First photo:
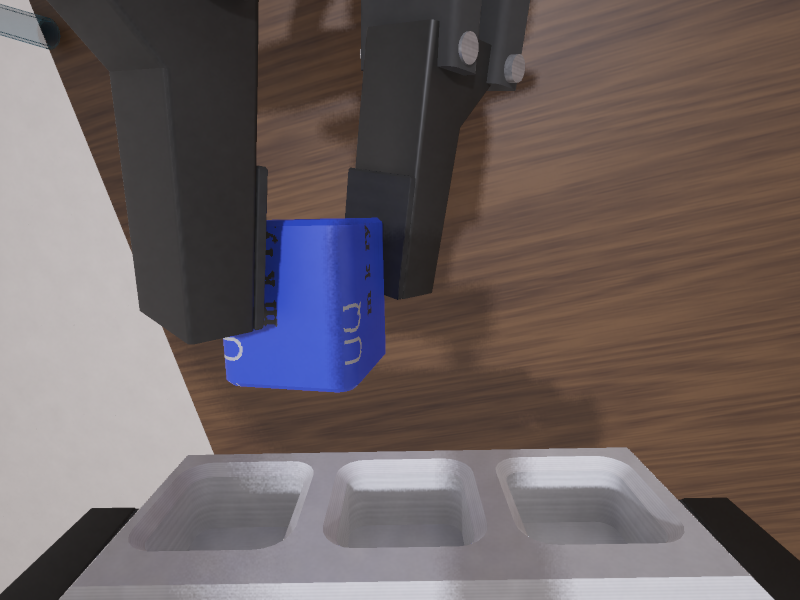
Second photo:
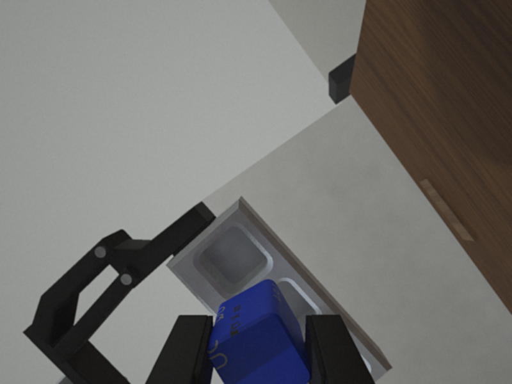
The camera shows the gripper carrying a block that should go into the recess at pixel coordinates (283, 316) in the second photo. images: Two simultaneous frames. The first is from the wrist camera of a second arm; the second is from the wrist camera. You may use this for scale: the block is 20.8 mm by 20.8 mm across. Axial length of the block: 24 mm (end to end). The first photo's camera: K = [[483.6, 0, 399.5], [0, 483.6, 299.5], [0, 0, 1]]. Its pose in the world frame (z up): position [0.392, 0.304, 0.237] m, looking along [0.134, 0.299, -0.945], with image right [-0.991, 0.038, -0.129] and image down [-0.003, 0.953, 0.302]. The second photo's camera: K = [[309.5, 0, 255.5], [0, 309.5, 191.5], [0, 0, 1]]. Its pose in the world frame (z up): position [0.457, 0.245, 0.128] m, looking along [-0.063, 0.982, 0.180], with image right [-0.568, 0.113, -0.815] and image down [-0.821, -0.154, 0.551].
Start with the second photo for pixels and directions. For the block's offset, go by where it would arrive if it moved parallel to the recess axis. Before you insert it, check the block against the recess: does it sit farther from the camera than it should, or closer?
Closer
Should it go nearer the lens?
No
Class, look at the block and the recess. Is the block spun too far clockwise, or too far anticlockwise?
clockwise
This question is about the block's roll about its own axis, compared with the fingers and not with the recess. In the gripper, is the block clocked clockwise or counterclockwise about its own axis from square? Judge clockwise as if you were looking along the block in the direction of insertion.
Counterclockwise
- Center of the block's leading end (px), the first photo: (312, 368)
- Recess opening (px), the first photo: (404, 496)
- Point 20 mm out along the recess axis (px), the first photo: (402, 385)
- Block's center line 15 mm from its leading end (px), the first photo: (307, 277)
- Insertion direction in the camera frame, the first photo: [0.02, 0.98, 0.18]
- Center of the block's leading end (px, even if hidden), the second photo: (259, 317)
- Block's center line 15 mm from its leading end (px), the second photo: (259, 344)
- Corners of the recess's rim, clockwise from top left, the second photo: (245, 314), (285, 279), (321, 318), (280, 352)
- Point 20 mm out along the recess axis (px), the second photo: (287, 345)
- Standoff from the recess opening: 23.1 mm
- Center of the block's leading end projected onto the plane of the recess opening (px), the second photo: (259, 289)
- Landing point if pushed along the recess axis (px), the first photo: (319, 497)
